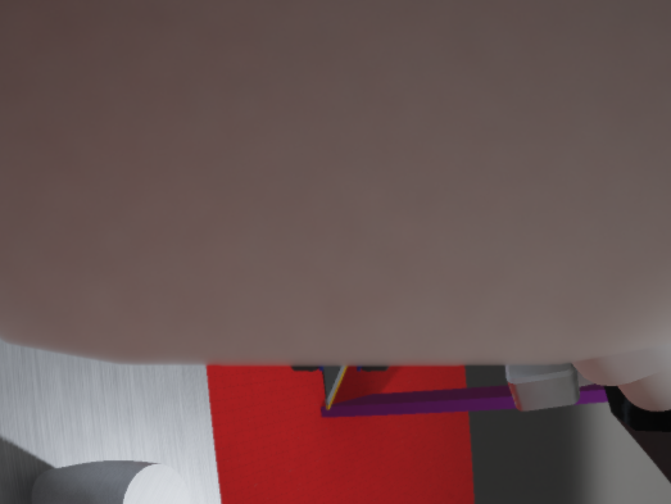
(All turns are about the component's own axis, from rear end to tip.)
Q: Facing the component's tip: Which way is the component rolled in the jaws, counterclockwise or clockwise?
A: counterclockwise
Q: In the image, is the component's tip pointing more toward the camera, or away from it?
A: away
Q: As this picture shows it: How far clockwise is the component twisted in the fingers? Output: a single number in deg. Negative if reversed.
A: 22.0
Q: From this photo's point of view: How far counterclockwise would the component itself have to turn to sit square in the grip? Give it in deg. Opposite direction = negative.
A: 22.0
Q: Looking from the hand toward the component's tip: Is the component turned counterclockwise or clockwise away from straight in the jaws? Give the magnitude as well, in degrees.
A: clockwise, 22.0°
